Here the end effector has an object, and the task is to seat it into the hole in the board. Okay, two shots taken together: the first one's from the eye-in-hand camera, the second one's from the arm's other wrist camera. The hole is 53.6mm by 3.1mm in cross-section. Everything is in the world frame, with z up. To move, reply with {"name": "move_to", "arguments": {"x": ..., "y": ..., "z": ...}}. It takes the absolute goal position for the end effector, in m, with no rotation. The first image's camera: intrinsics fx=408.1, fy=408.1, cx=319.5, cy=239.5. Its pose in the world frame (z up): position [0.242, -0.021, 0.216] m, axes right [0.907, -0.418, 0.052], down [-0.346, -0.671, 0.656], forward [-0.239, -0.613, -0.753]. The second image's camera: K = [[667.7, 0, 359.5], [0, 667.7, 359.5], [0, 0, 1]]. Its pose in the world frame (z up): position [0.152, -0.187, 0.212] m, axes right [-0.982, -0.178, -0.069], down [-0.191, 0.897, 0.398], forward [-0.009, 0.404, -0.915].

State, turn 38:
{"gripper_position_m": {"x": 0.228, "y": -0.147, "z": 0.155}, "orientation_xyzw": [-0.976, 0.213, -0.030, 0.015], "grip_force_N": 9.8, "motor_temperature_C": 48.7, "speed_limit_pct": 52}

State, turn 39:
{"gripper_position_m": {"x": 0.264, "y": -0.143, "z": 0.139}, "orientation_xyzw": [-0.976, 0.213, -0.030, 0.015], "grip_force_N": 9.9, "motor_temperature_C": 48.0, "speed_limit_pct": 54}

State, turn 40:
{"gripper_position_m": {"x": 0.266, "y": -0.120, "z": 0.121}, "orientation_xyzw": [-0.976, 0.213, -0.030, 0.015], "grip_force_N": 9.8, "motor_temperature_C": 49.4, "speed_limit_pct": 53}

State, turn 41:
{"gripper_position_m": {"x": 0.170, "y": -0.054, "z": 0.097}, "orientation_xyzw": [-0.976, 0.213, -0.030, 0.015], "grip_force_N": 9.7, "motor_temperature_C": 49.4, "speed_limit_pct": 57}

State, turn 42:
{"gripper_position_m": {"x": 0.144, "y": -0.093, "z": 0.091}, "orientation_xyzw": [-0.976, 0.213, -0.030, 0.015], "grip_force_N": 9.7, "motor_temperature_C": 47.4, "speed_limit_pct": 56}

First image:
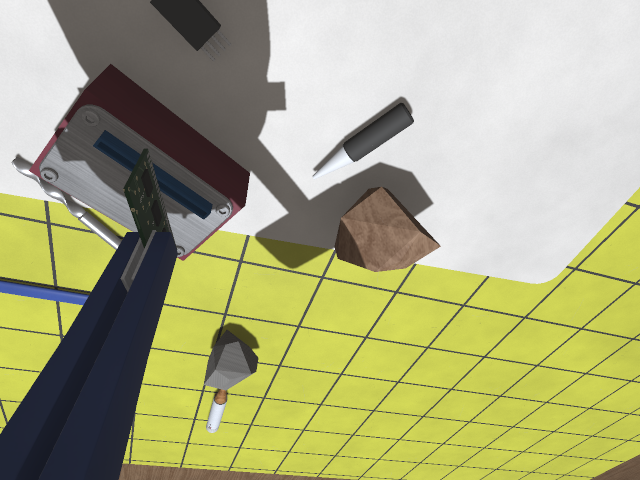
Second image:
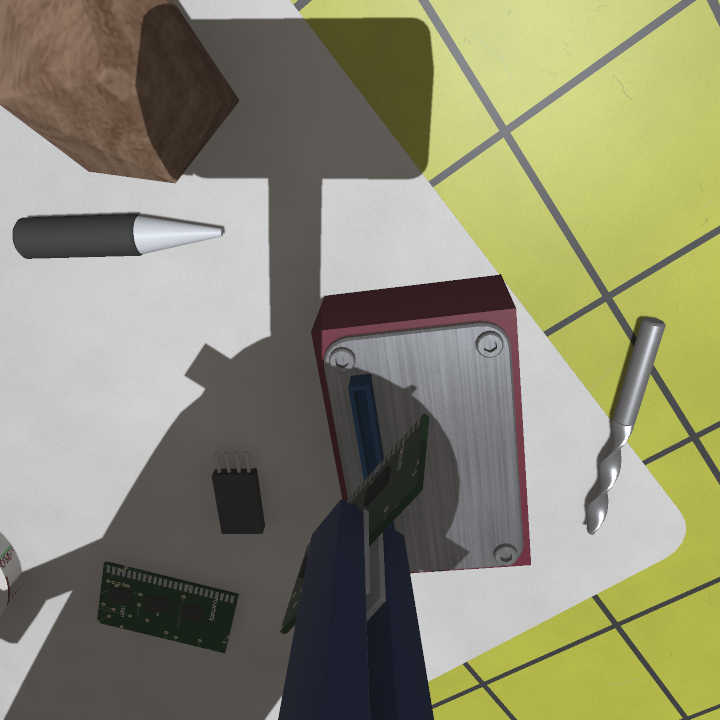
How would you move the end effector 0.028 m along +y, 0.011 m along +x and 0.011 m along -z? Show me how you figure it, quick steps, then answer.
Now at {"x": 0.144, "y": -0.093, "z": 0.091}
Move by {"x": 0.011, "y": 0.028, "z": -0.011}
x: 0.144 + 0.011 = 0.155
y: -0.093 + 0.028 = -0.065
z: 0.091 - 0.011 = 0.080
So: {"name": "move_to", "arguments": {"x": 0.155, "y": -0.065, "z": 0.080}}
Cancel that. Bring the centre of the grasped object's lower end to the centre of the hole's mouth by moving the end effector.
{"name": "move_to", "arguments": {"x": 0.141, "y": -0.088, "z": 0.079}}
